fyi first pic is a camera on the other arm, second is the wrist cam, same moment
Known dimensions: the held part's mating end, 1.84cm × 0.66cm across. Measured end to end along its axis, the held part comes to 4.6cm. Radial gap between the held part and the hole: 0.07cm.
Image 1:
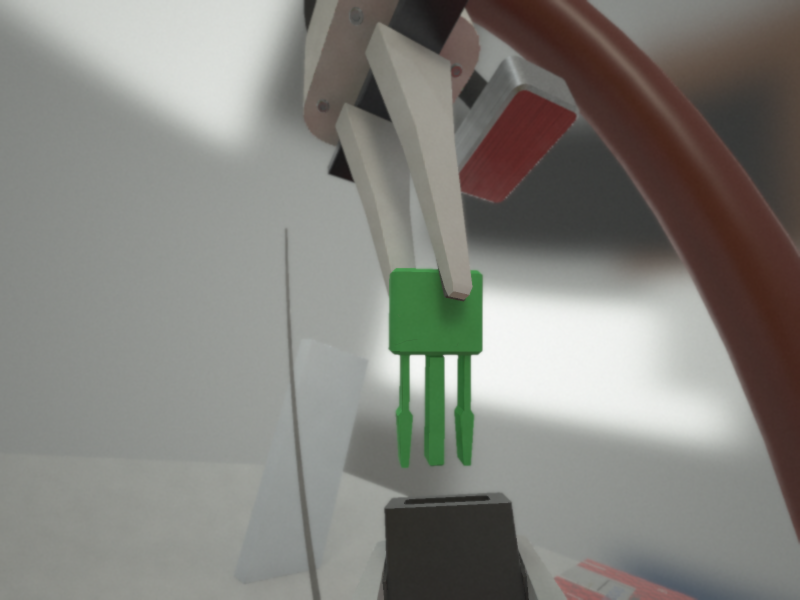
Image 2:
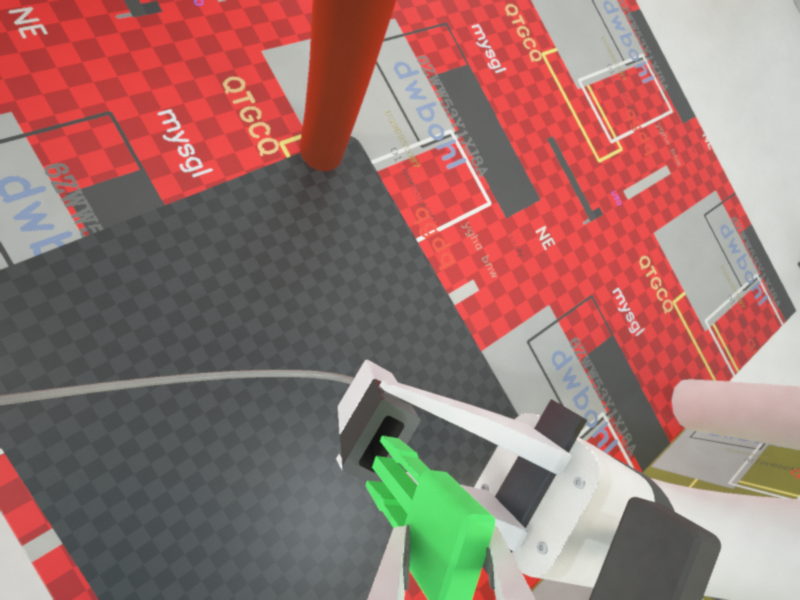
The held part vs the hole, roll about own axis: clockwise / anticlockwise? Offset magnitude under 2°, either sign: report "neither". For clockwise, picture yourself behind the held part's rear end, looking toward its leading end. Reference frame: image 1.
Anticlockwise
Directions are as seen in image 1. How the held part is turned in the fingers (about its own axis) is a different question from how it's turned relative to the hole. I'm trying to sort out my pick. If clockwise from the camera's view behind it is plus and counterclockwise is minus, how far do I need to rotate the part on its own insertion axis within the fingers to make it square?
-26°
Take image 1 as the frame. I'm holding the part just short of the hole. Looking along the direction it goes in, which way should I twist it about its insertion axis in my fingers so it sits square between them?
Counterclockwise
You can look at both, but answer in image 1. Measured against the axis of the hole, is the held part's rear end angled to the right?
Yes
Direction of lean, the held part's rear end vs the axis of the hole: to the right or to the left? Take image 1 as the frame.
Right
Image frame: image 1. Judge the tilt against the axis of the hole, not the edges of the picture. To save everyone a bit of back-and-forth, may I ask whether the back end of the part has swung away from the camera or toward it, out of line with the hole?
Toward
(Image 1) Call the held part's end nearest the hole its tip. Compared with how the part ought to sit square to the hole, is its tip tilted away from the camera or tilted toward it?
Away from the camera
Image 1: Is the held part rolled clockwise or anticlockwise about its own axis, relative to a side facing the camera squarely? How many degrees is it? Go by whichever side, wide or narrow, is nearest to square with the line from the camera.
Anticlockwise, 12°
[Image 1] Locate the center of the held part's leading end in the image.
(433, 461)
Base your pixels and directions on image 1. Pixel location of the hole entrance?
(446, 499)
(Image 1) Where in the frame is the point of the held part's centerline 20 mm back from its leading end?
(434, 377)
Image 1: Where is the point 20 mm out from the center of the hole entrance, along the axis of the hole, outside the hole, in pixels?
(438, 410)
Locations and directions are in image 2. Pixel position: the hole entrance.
(381, 444)
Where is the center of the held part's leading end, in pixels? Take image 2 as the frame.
(382, 462)
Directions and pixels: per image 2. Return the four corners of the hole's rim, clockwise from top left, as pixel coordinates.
(386, 413), (406, 424), (376, 474), (356, 464)
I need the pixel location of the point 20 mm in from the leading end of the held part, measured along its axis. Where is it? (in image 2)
(411, 497)
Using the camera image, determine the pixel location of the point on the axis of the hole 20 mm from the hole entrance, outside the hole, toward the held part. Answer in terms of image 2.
(390, 474)
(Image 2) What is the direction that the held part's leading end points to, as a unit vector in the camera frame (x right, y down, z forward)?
[-0.44, -0.12, 0.89]
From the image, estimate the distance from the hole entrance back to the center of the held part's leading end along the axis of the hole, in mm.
8.3 mm
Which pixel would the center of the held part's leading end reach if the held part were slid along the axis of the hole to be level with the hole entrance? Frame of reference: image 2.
(379, 450)
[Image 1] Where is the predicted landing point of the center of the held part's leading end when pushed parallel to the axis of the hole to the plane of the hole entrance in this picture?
(437, 500)
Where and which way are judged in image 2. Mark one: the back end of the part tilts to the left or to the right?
right
